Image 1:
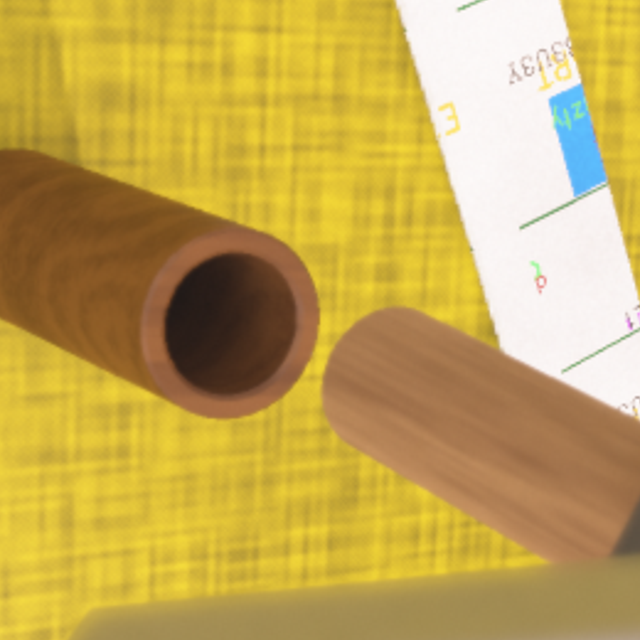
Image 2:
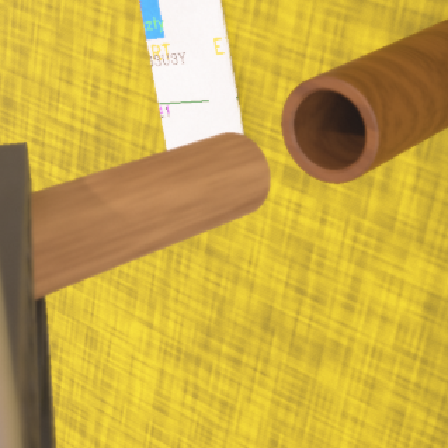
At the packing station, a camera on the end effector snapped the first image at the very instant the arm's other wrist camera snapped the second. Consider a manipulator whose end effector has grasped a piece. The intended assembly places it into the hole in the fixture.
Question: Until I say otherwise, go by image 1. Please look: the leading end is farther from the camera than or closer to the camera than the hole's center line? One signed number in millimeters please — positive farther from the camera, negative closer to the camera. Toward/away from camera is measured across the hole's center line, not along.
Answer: 1

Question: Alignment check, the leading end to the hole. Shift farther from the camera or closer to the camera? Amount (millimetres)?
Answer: closer, 1 mm

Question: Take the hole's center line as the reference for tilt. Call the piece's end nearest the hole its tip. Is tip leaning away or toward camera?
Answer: toward

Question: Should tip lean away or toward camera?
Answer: away

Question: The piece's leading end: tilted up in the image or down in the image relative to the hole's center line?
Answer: up
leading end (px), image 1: (388, 379)
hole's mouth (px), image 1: (234, 325)
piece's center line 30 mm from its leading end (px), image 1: (573, 479)
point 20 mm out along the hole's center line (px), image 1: (331, 366)
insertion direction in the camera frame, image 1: [-0.65, -0.27, 0.71]
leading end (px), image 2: (234, 174)
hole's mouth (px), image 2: (327, 131)
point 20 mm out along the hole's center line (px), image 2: (268, 160)
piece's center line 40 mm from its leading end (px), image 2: (80, 228)
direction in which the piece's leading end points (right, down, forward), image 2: [0.66, -0.23, 0.72]
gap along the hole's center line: 28 mm
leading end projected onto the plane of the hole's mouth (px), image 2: (321, 131)
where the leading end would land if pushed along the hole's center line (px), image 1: (245, 320)
